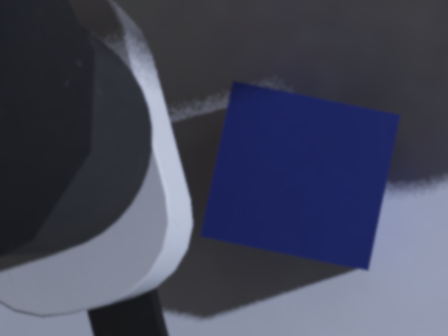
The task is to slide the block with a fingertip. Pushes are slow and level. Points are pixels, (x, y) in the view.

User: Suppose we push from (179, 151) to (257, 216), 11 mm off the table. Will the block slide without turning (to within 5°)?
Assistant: No.
